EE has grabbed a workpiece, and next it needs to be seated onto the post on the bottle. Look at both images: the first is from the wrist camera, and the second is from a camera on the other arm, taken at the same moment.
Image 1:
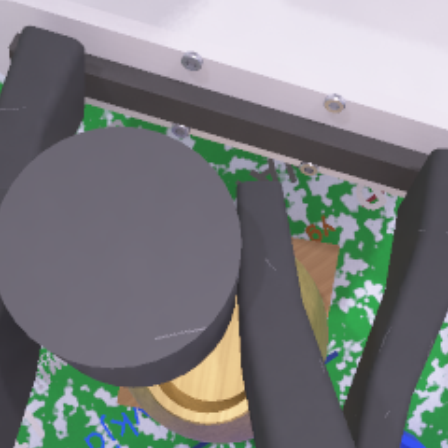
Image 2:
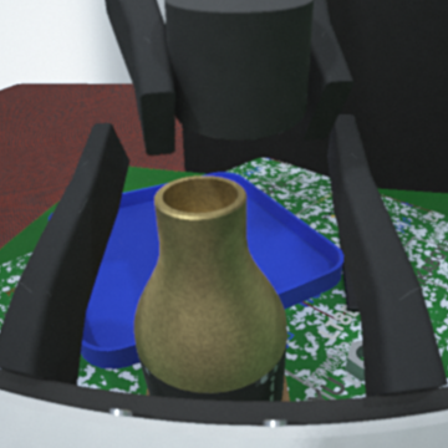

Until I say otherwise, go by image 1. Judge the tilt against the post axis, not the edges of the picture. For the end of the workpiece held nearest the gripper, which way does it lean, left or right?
right

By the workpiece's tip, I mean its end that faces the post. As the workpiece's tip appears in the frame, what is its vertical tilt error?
Tip tilted down

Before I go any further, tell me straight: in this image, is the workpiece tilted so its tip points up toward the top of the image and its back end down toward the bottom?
No

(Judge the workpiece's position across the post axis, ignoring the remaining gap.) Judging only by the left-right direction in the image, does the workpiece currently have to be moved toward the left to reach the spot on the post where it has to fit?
No

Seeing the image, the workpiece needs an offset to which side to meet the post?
The right

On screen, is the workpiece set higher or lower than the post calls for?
higher

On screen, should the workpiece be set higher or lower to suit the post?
lower

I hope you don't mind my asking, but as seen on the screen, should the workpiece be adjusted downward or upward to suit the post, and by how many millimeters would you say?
Downward, 14.0 mm
